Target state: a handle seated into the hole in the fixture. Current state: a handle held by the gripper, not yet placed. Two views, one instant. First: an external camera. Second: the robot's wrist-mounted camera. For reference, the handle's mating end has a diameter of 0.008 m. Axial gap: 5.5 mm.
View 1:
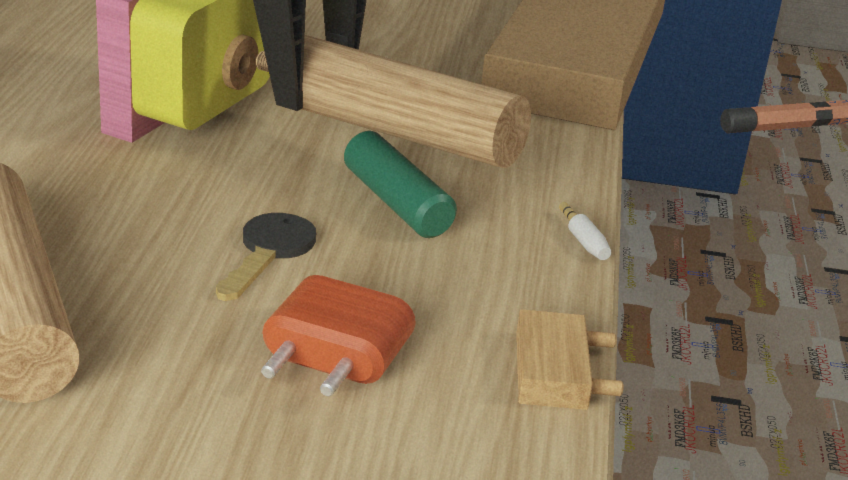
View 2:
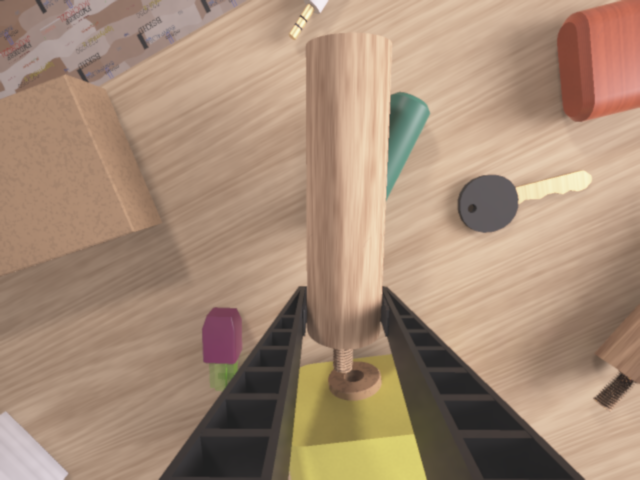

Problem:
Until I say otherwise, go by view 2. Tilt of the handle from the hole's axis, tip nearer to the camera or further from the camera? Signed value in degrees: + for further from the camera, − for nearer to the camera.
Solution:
4
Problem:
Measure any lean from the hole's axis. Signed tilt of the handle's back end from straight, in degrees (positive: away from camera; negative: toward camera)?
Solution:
-4°
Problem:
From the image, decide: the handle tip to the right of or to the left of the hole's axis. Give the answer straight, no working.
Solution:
Left
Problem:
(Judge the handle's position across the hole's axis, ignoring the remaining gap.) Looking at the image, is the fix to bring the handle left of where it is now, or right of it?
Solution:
The fix is to bring it right.
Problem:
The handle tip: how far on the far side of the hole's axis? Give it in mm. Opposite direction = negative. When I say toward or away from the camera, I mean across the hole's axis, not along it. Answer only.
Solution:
-1
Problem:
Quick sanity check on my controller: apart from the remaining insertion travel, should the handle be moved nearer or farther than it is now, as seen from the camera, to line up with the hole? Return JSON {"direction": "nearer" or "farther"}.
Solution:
{"direction": "farther"}
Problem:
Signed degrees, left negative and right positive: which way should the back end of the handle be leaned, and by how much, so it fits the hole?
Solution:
-8°
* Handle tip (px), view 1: [261, 60]
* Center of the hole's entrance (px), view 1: [244, 63]
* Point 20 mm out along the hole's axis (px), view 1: [287, 76]
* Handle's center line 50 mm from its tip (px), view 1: [362, 88]
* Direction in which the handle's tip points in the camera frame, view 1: [-0.83, -0.28, 0.48]
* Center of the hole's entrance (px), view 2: [353, 375]
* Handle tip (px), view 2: [342, 367]
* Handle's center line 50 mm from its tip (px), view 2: [344, 250]
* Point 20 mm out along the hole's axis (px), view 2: [347, 331]
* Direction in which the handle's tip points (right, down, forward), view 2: [0.00, 0.96, 0.27]
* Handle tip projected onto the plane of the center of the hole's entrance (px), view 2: [344, 379]
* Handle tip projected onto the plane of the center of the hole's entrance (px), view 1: [250, 56]
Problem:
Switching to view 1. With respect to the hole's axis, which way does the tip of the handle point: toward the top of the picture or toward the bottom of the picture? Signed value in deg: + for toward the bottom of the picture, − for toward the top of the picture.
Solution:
0
